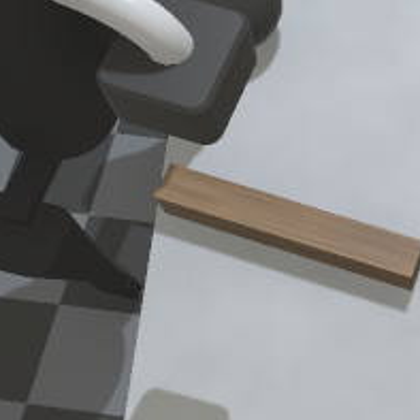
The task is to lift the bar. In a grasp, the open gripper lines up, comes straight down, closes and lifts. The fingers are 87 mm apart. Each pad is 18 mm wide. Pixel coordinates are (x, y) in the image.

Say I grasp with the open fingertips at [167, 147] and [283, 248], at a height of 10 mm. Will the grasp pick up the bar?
No.
